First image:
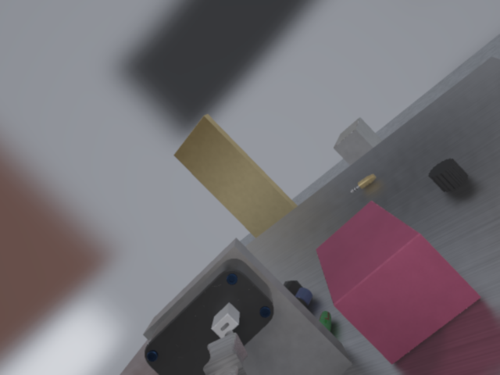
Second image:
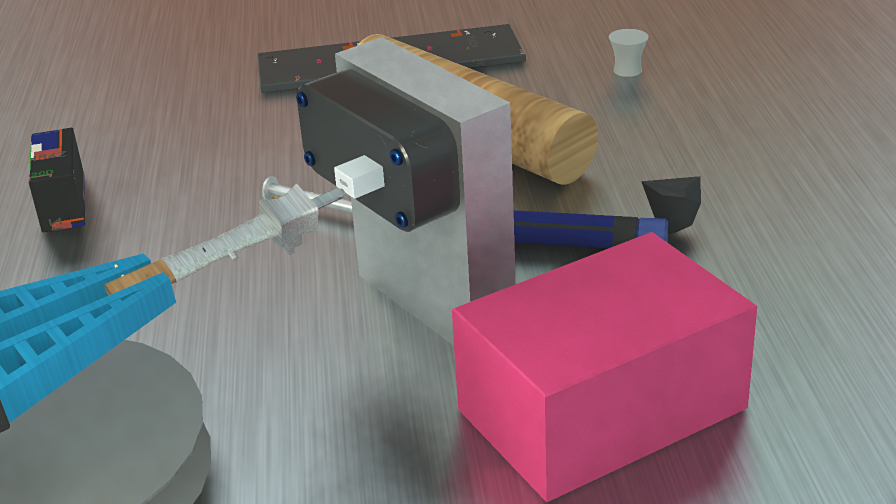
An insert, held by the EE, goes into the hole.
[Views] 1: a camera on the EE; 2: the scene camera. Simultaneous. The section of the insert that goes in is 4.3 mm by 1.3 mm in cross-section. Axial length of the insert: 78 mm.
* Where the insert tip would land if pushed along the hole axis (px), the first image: [229, 331]
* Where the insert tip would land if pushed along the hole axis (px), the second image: [344, 190]

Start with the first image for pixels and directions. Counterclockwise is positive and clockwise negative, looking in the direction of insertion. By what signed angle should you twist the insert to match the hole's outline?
+18°
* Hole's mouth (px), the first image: [224, 327]

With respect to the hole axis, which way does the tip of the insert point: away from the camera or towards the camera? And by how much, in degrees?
3° towards

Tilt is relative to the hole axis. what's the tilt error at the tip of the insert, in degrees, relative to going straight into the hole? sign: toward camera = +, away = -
+3°

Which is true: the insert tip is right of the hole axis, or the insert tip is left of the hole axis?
Right

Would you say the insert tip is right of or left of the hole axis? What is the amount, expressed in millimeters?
2 mm right
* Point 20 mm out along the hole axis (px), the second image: [287, 206]

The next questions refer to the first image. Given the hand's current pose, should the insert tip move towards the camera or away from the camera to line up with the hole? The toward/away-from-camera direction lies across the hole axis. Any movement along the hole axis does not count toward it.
Towards

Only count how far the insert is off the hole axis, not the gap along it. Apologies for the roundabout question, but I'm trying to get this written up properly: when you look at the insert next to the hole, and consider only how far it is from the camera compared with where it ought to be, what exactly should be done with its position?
Move it closer to the camera
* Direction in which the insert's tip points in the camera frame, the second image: [0.80, -0.40, 0.44]
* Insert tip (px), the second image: [343, 191]
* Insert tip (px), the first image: [229, 331]

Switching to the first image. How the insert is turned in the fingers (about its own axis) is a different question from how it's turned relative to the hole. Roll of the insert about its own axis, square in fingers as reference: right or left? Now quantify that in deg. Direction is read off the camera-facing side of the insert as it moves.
18° right
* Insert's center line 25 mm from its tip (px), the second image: [273, 222]
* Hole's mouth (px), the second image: [343, 183]
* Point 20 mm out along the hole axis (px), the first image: [220, 354]
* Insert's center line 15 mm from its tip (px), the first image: [227, 353]
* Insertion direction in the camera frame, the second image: [0.79, -0.37, 0.48]
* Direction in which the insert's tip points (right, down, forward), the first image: [-0.01, -0.12, 0.99]

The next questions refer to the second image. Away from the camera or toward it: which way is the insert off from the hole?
away

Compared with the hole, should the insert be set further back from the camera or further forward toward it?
Further forward
